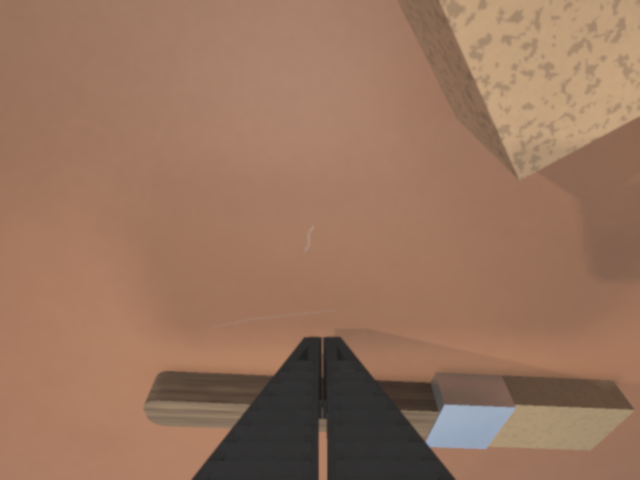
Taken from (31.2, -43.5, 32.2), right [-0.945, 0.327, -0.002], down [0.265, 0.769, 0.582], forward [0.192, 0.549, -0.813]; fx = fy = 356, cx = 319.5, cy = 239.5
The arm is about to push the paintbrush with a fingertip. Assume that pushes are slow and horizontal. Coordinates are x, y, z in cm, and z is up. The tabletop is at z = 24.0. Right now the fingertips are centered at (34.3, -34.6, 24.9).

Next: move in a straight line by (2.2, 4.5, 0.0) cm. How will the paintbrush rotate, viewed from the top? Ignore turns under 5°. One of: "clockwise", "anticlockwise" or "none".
anticlockwise

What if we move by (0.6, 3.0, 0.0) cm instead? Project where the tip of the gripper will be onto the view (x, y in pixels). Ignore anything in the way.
(333, 397)

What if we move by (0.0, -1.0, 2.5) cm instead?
(310, 404)
